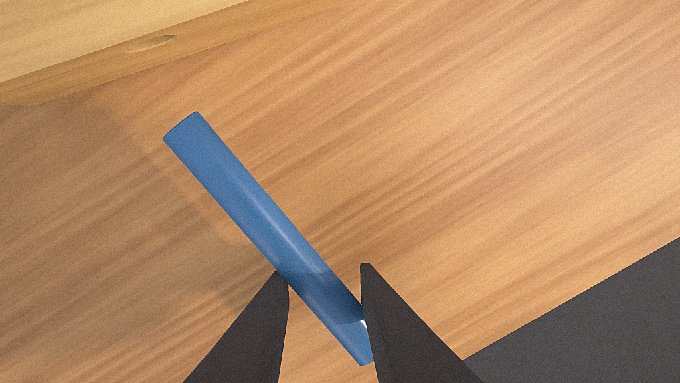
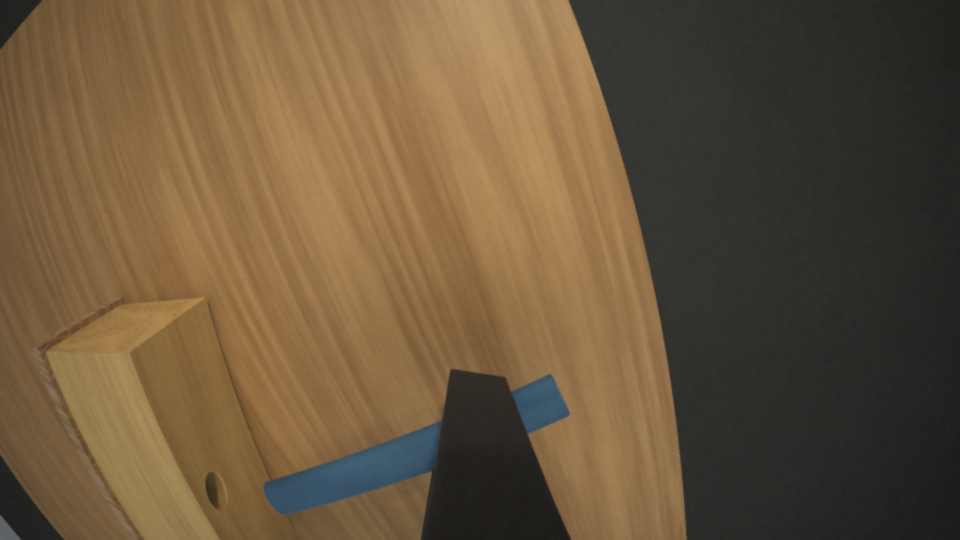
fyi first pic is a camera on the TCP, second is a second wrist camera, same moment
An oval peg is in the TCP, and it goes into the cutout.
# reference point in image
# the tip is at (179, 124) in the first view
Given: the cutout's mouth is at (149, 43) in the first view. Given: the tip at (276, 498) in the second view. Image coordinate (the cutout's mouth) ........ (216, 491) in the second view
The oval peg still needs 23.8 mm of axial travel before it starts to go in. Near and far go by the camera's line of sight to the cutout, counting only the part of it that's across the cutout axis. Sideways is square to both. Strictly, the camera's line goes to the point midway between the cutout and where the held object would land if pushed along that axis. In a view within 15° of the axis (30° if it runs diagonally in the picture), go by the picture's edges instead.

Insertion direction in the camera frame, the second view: [-1.00, 0.09, 0.01]
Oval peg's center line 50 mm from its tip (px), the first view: (289, 253)

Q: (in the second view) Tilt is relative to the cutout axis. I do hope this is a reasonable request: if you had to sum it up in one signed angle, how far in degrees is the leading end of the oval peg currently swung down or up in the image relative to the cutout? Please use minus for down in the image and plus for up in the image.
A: -14.9°

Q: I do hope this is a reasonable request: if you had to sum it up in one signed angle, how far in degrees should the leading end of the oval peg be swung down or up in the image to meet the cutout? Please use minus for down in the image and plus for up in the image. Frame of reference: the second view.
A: +14.9°

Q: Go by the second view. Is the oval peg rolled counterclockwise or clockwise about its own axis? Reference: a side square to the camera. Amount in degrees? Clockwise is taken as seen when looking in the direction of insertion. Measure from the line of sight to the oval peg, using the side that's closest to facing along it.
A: Counterclockwise, 33.7°
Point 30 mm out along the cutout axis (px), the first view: (187, 145)
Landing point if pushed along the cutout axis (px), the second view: (215, 492)
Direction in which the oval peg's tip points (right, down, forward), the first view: [-0.62, -0.77, -0.17]

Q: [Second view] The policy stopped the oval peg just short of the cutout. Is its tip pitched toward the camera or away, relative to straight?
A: Its tip is pitched away from the camera.

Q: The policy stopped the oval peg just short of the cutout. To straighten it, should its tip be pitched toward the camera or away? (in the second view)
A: Its tip should be pitched toward the camera.

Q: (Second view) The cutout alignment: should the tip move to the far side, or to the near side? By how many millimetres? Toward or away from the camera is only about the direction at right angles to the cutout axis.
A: Far side, 0.7 mm
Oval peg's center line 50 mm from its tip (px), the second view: (411, 455)
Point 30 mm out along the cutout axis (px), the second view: (294, 498)
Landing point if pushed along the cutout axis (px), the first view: (149, 43)

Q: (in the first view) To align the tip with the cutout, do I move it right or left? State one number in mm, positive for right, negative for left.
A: 0.1
